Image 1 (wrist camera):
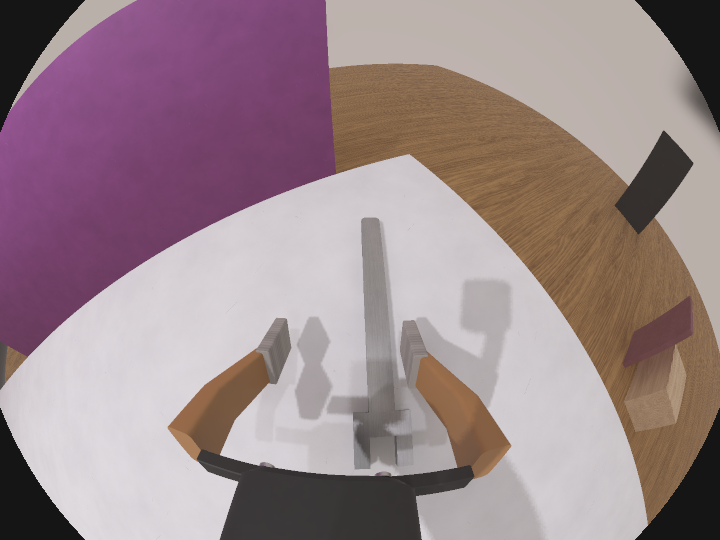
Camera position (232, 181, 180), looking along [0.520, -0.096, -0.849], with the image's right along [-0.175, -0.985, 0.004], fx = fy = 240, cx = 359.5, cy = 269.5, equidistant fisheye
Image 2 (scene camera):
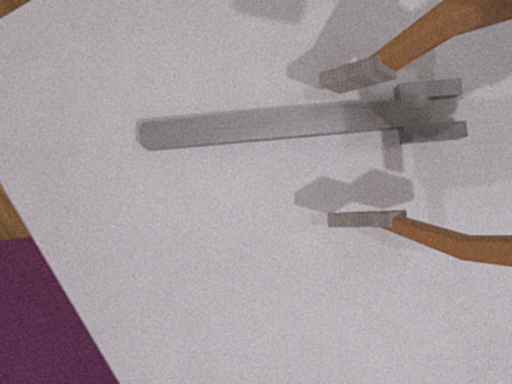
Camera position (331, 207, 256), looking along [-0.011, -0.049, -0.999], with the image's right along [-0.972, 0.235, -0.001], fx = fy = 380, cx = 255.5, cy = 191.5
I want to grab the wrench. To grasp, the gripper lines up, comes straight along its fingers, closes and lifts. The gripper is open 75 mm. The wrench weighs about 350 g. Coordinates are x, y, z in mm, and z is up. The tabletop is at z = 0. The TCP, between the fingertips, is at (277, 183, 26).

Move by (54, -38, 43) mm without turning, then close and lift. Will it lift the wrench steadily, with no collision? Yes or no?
No
